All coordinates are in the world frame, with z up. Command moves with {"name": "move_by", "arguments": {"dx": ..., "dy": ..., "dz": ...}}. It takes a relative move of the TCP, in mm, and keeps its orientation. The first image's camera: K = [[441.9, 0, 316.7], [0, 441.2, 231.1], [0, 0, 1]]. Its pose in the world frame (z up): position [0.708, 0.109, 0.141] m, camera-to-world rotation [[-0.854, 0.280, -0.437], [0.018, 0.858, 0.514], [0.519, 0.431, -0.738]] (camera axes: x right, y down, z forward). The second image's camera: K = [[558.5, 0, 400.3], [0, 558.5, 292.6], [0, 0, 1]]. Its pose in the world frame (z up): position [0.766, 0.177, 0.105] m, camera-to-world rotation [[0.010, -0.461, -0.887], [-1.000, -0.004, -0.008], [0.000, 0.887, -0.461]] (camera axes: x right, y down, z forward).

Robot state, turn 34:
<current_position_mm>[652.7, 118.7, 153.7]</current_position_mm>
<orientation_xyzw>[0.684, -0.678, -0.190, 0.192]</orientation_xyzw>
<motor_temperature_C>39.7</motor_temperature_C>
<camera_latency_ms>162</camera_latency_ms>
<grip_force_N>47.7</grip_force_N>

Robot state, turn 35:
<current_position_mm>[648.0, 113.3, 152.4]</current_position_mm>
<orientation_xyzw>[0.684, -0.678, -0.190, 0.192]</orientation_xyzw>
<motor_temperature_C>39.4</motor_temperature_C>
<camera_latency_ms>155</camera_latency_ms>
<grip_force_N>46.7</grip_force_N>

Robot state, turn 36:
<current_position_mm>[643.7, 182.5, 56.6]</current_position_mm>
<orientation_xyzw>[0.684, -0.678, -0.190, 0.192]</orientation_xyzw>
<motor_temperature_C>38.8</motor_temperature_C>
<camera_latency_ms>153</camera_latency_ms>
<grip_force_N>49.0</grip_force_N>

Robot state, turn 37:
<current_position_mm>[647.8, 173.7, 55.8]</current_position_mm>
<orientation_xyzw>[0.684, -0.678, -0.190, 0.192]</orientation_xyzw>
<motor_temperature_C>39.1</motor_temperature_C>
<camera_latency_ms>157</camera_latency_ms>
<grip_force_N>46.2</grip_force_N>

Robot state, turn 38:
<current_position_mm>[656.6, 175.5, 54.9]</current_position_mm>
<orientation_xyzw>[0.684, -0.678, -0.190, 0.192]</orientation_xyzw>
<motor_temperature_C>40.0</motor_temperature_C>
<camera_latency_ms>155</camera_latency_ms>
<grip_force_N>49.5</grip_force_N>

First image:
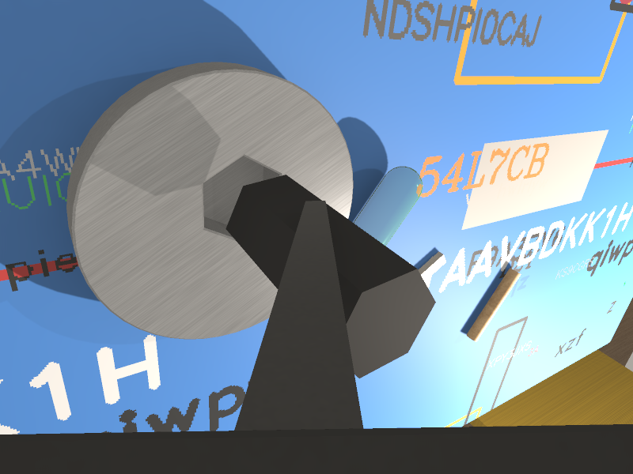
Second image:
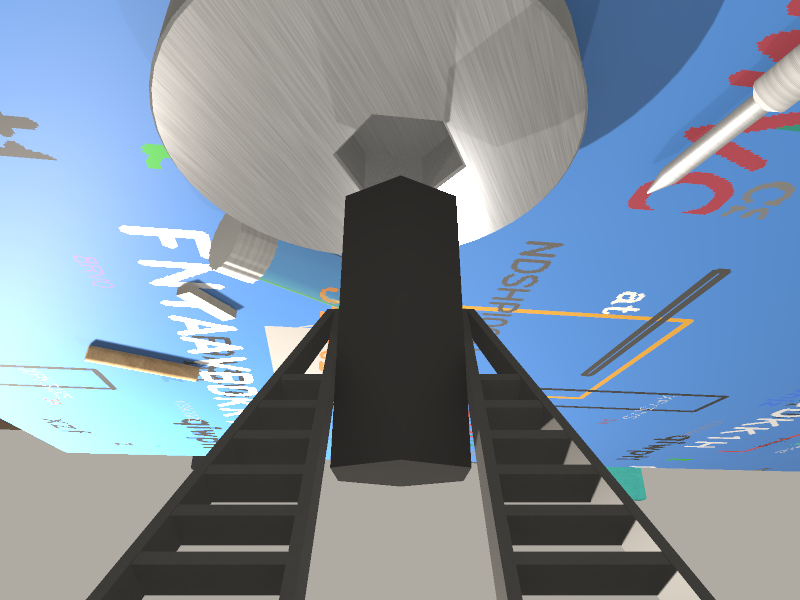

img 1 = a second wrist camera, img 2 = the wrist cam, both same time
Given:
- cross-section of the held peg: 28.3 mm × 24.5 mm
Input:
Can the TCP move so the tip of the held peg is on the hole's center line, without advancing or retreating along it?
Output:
{"name": "move_by", "arguments": {"dx": 2.4, "dy": 0.1, "dz": 0.0}}
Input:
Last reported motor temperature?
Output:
40.0 C
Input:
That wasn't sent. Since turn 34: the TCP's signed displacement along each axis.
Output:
[3.9, 56.8, -98.8]
